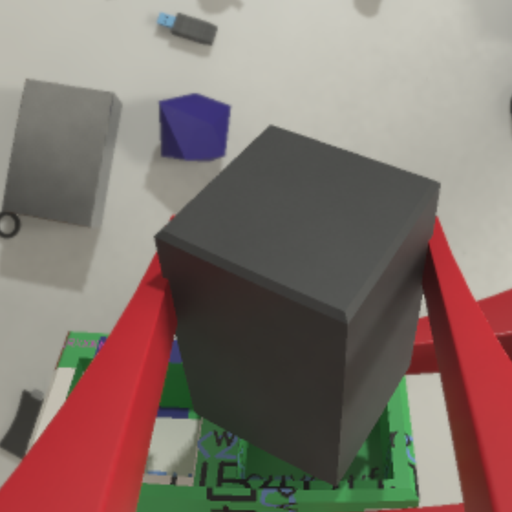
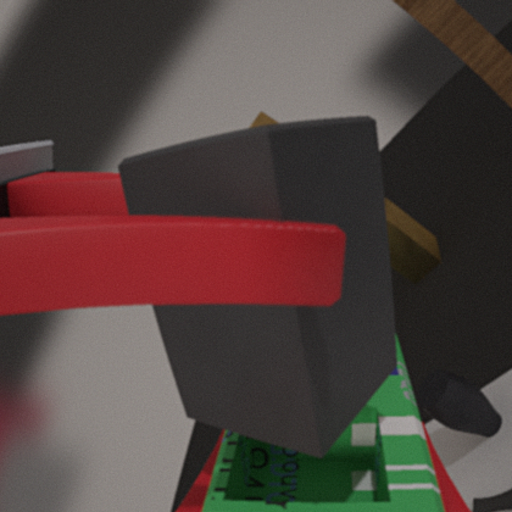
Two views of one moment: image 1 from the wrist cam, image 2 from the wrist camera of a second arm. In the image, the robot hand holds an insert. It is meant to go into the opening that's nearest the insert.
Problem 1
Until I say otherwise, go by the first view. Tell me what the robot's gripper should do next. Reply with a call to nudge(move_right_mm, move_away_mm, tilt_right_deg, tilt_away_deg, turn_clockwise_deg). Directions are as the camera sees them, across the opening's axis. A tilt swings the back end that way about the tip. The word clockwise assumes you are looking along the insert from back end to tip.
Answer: nudge(2.7, 3.2, 0, 7, -30)
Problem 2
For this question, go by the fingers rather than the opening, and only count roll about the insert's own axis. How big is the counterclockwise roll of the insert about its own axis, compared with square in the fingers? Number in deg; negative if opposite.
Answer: -29.7
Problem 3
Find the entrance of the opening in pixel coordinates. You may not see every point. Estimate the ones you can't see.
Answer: (315, 419)
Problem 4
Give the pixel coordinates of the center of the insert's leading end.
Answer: (304, 393)
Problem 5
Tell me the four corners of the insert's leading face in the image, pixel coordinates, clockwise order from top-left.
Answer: (280, 315), (403, 369), (334, 483), (201, 414)
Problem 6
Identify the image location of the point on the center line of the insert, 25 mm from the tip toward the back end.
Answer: (304, 333)
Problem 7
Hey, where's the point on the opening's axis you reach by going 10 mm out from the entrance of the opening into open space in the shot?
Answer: (315, 396)
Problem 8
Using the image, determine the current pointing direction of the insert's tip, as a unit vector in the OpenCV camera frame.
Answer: [0.02, 0.79, 0.61]
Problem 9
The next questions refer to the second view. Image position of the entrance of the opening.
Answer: (308, 449)
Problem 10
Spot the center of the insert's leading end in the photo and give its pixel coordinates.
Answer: (295, 395)
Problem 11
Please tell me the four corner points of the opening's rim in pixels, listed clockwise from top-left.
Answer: (246, 406), (377, 407), (391, 501), (222, 500)
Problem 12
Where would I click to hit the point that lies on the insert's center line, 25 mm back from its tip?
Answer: (277, 302)
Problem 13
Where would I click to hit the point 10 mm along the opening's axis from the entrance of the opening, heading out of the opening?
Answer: (308, 418)
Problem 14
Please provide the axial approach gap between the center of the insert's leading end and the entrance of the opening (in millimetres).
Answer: 15.2
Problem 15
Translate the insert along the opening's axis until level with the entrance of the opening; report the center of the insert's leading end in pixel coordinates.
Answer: (297, 442)
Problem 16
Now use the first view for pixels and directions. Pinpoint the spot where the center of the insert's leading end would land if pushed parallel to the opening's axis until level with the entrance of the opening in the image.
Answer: (305, 428)
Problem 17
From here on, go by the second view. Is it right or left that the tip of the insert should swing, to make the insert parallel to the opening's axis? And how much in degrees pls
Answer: 7.1° left
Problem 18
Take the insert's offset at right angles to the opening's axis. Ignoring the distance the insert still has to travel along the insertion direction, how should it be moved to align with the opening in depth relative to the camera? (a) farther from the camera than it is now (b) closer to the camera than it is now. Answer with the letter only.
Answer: b
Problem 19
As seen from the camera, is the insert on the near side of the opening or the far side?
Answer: far
